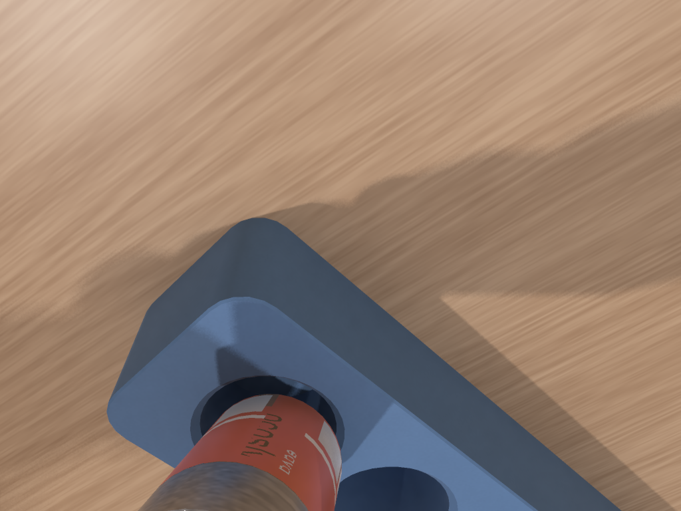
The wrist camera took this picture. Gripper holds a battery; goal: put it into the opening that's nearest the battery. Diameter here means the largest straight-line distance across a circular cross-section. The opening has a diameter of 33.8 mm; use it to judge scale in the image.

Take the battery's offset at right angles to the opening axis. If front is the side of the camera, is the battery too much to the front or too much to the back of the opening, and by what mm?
Too much to the back, 1.1 mm.
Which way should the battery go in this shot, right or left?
It should go left.
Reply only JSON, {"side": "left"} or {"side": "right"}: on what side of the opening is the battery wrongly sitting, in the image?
{"side": "right"}
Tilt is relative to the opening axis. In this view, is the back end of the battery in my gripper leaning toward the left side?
Yes
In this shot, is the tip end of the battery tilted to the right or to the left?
It's tilted to the right.
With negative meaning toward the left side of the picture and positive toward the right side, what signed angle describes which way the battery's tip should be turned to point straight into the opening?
-9°
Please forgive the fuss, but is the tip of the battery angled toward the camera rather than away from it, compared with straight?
No
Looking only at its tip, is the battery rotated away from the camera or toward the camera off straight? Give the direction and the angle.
Away from the camera, 27°
